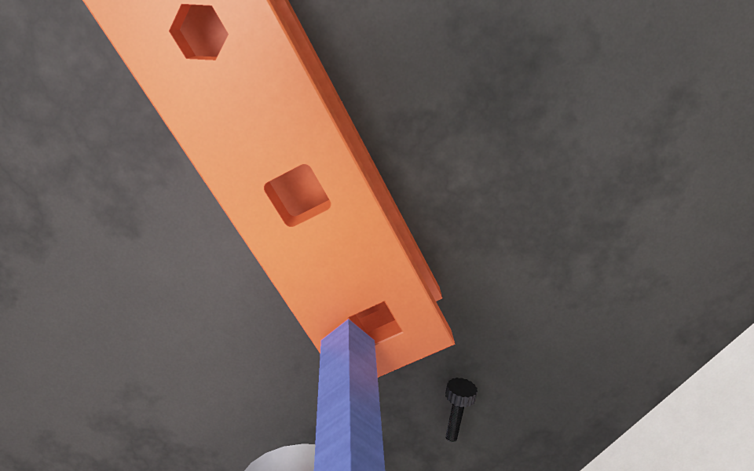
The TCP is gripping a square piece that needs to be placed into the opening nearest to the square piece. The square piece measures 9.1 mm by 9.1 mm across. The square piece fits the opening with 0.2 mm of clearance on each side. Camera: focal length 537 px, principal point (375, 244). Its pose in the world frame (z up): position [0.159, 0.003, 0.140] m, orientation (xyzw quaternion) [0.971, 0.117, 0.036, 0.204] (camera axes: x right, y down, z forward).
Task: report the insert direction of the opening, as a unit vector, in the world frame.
[0.00, 0.00, -1.00]
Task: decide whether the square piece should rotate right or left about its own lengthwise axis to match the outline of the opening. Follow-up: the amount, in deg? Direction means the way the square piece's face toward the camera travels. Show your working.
Across its tip, its midline runs from (334, 350) to (361, 329)
Matched to the opening, that would run from (331, 347) to (364, 333)
So it's rolled about 16° left
Answer: right, 16 degrees
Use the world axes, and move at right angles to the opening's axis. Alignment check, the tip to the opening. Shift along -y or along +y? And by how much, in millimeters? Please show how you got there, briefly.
Move right ≈ 6.7 mm, along [0.97, 0.23, 0.00]
Move to the far side ≈ -3.8 mm, along [0.23, -0.97, 0.00]
y: 6.7 × 0.23 + -3.8 × -0.97 = 5.2 mm
Answer: +y, 5.2 mm
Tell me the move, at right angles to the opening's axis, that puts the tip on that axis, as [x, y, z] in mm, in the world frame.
[5.6, 5.2, 0.0]
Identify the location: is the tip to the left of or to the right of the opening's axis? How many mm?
left, 6.7 mm
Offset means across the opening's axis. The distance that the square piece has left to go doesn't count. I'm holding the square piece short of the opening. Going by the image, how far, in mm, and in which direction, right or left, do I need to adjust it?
6.7 mm, right
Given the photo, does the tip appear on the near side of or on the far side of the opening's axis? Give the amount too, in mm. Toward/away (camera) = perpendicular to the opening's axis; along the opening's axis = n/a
far side, 3.8 mm
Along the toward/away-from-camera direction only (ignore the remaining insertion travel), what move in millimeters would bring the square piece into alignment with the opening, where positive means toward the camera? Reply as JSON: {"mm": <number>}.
{"mm": 3.8}
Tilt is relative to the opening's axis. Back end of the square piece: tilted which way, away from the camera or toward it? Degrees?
Away from the camera, 5°
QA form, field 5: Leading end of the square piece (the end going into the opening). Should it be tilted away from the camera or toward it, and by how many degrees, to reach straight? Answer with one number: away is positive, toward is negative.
5°
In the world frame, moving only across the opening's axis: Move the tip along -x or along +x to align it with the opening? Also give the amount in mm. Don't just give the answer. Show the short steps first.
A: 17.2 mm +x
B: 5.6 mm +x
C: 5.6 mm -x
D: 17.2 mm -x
Move right ≈ 6.7 mm, along [0.97, 0.23, 0.00]
Move to the far side ≈ -3.8 mm, along [0.23, -0.97, 0.00]
x: 6.7 × 0.97 + -3.8 × 0.23 = 5.6 mm
Answer: B
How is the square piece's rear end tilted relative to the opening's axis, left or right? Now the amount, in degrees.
right, 2 degrees
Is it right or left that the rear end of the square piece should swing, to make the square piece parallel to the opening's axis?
left
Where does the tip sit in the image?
(347, 340)
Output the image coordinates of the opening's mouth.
(375, 325)
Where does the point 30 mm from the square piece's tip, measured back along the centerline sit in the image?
(349, 440)
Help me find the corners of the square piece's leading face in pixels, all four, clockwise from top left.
(320, 340), (348, 318), (374, 340), (347, 360)
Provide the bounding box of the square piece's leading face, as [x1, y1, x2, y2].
[320, 318, 374, 360]
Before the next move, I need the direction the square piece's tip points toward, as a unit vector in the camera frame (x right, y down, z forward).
[-0.05, -0.49, 0.87]
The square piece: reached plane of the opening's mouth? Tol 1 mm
yes
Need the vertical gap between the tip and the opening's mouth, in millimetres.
0.7 mm
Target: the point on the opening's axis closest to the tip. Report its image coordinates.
(375, 327)
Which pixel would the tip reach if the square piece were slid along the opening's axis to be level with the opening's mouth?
(347, 338)
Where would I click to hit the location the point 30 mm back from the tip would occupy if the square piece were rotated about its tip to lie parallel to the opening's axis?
(343, 430)
